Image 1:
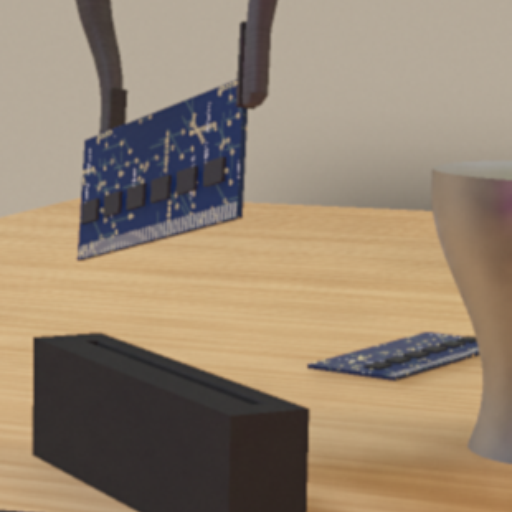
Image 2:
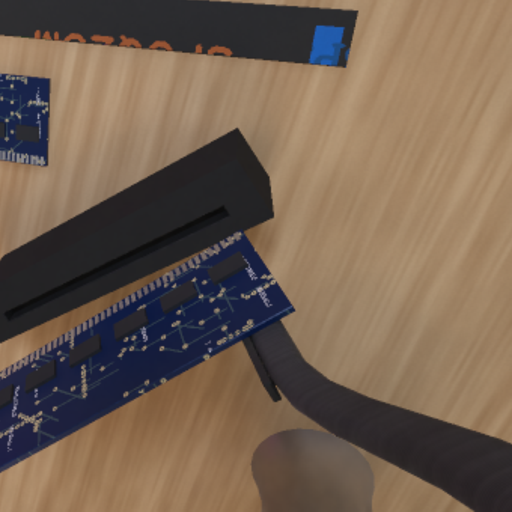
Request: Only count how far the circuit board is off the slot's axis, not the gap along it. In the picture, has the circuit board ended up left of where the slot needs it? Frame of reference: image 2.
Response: No

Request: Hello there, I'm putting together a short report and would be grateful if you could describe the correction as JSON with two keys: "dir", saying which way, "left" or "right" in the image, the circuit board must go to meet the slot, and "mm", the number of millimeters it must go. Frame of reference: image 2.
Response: {"dir": "left", "mm": 4}

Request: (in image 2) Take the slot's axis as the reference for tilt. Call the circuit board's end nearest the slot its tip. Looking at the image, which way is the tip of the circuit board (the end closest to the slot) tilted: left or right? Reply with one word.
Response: left

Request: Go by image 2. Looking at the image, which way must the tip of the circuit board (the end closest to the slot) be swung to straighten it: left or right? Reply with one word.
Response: right

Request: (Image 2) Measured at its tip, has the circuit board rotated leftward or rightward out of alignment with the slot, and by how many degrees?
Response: Leftward, 16°

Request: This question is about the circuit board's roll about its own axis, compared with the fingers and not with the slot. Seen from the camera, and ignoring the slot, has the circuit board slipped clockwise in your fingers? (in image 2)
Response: No

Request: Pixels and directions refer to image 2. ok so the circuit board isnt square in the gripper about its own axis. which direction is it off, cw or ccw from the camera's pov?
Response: ccw

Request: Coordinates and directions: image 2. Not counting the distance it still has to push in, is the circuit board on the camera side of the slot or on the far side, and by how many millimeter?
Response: On the camera side, 7 mm.

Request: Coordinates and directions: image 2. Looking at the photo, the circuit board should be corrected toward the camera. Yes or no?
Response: No

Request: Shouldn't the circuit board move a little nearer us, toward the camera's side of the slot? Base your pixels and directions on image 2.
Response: No

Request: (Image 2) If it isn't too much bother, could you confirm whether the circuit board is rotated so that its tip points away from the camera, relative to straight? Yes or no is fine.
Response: Yes

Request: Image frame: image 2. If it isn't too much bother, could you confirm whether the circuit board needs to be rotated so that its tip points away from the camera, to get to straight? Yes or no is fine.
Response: No
